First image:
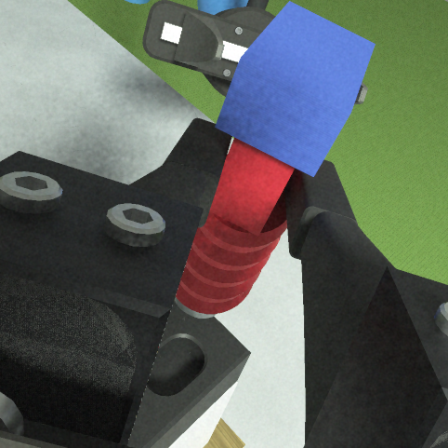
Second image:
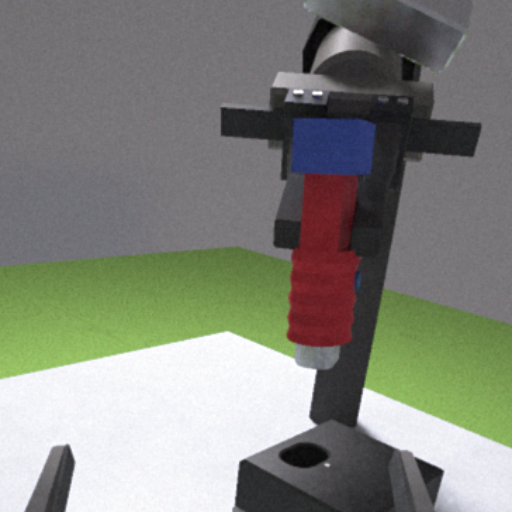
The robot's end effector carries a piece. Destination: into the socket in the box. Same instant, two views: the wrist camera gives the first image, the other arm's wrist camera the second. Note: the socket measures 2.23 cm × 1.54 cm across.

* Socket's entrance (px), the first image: (174, 363)
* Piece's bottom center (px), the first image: (203, 286)
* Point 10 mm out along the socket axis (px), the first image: (179, 348)
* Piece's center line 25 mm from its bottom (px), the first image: (228, 234)
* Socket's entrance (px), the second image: (304, 454)
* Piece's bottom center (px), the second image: (316, 361)
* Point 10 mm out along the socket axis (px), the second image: (308, 433)
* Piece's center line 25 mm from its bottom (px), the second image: (322, 295)
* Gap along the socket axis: 42.1 mm
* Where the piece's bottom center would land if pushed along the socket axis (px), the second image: (301, 456)
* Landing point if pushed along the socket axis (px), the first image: (179, 359)

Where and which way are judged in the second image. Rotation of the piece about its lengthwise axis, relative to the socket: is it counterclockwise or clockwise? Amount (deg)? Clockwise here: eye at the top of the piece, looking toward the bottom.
23 deg counterclockwise

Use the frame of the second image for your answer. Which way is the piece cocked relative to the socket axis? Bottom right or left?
Right

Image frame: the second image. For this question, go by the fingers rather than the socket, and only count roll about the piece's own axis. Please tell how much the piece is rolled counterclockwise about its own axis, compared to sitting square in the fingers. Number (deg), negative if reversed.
-10

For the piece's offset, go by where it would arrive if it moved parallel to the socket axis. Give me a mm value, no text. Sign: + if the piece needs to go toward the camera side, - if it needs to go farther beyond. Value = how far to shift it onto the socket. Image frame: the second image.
-1.8

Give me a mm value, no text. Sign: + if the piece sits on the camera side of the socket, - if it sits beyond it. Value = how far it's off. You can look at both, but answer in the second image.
1.8

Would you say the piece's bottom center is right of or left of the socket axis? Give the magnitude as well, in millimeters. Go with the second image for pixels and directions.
1.2 mm left

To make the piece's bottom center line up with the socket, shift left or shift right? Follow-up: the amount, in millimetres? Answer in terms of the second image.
1.2 mm right

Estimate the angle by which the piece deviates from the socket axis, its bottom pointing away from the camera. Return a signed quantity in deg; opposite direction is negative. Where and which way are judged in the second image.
-2

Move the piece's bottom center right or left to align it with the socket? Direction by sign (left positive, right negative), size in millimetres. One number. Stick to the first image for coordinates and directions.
1.1

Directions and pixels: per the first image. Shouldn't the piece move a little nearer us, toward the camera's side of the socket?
Yes

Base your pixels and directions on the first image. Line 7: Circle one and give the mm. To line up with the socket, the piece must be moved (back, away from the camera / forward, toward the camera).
Forward, toward the camera, 1.8 mm
